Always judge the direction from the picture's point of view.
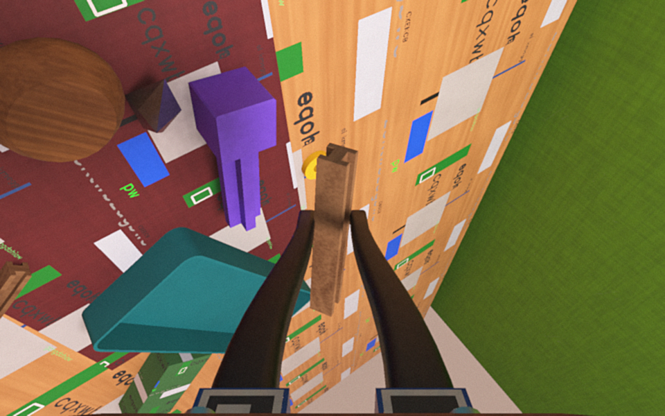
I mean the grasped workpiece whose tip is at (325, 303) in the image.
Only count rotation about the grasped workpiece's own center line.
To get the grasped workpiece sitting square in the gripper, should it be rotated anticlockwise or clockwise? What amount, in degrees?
Anticlockwise, 23 degrees
